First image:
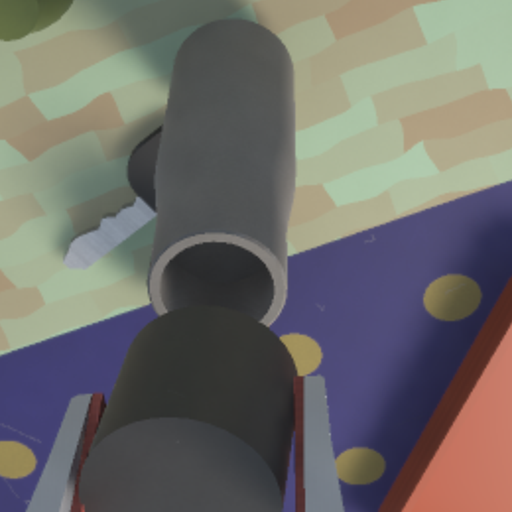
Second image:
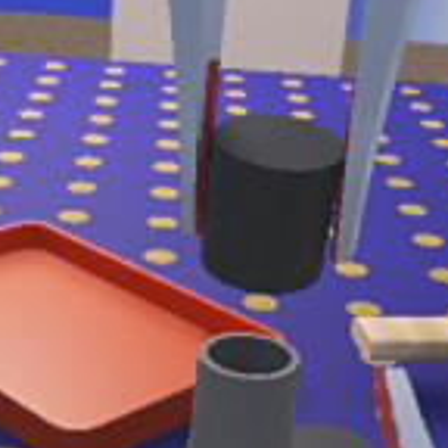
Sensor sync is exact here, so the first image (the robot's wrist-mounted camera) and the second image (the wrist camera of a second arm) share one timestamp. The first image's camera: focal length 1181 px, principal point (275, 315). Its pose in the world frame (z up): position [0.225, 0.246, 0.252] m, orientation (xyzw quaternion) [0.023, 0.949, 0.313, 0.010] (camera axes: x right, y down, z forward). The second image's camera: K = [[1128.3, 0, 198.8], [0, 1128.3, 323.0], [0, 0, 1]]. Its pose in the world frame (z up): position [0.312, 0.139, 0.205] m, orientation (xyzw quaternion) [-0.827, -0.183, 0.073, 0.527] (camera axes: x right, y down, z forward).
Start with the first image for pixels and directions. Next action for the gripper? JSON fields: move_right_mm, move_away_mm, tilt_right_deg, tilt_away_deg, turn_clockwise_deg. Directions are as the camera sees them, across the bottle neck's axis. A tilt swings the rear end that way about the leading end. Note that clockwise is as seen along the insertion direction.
{"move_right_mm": -0.2, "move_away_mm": -1.5, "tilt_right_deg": 6, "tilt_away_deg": 6, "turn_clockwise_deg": 0}
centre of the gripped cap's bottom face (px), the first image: (211, 381)
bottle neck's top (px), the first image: (217, 290)
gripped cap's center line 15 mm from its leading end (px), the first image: (196, 437)
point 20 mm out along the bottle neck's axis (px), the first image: (211, 362)
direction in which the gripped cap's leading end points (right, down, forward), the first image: [0.09, -0.50, 0.86]
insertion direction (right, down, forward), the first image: [0.01, -0.59, 0.80]
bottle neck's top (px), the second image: (249, 354)
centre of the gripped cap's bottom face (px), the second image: (261, 262)
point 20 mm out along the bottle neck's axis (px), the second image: (257, 276)
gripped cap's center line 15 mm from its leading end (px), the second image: (270, 203)
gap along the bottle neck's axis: 22.9 mm
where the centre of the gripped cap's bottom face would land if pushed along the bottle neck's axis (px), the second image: (251, 352)
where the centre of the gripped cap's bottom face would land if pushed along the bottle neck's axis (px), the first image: (217, 297)
